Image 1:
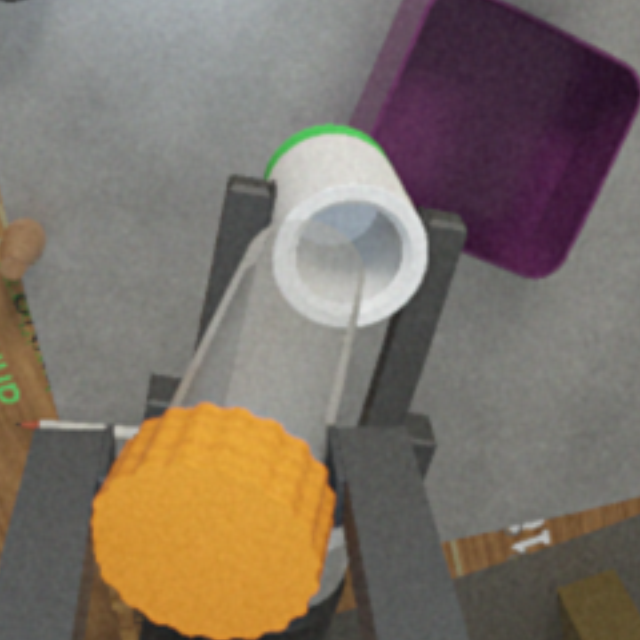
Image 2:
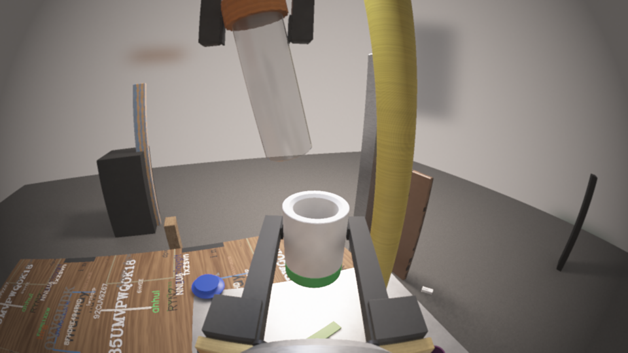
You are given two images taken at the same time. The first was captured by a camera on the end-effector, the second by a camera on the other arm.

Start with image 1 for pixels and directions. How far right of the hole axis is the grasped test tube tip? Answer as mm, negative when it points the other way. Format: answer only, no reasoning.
-11.1
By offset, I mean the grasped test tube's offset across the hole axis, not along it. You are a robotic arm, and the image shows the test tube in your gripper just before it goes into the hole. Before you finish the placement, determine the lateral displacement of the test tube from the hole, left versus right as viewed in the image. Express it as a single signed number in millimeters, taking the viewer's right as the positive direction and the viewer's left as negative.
-11.1 mm
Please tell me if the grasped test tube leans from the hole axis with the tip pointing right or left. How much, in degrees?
right, 14°
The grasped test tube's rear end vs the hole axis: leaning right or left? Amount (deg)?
left, 14°
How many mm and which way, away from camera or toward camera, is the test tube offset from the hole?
13.0 mm toward the camera.
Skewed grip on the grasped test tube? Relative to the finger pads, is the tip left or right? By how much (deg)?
right, 14°
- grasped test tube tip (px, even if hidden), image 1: x=304, y=274
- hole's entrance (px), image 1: x=350, y=258
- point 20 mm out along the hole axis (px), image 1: x=362, y=295
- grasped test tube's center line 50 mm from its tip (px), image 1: x=257, y=406
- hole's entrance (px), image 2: x=315, y=204
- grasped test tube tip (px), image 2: x=289, y=152
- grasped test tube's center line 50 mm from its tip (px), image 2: x=267, y=63
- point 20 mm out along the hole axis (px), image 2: x=317, y=172
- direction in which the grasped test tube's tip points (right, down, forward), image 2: [0.20, 0.88, 0.42]
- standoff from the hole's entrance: 28.6 mm
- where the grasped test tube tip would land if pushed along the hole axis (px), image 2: x=289, y=198
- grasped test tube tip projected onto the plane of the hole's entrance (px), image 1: x=293, y=223
